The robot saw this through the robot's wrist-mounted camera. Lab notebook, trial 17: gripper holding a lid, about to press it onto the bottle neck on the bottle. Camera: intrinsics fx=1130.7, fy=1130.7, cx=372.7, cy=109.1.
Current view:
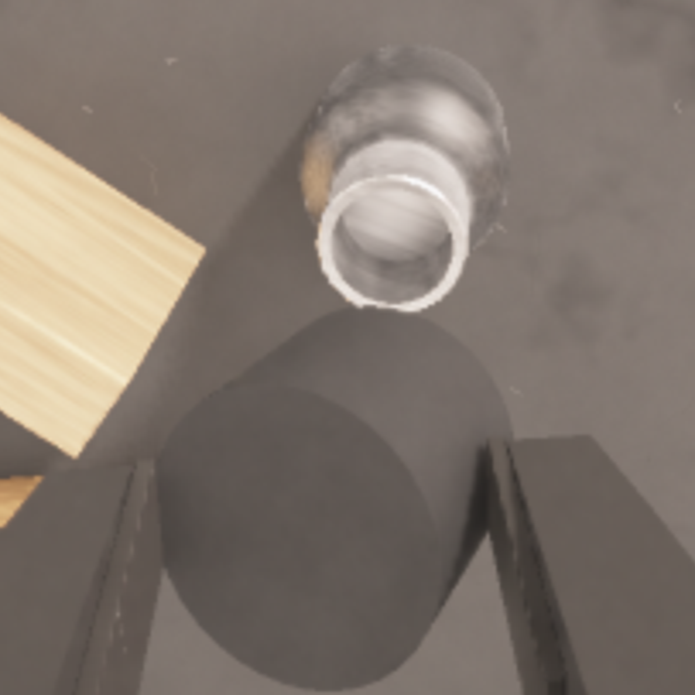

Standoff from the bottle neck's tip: 45 mm
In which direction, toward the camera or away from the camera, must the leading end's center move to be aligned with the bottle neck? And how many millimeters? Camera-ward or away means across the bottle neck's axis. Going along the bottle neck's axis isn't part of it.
Toward, 1 mm
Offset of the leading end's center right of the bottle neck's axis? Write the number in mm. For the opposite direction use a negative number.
3
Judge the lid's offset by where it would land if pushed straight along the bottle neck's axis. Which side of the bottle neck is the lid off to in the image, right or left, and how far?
Right, 3 mm
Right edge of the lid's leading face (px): (514, 475)
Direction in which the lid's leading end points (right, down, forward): [0.38, -0.14, 0.91]
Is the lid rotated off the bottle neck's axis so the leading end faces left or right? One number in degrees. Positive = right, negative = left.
19
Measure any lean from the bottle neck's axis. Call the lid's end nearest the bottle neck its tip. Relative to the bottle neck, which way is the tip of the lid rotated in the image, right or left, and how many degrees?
Right, 19 degrees
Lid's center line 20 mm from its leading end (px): (296, 530)
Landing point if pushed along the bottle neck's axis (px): (409, 257)
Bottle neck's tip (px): (391, 247)
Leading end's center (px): (386, 433)
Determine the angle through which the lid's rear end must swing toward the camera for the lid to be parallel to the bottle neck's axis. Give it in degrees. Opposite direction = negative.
-4
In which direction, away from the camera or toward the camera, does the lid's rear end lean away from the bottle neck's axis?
Toward
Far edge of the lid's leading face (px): (366, 550)
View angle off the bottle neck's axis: 23°
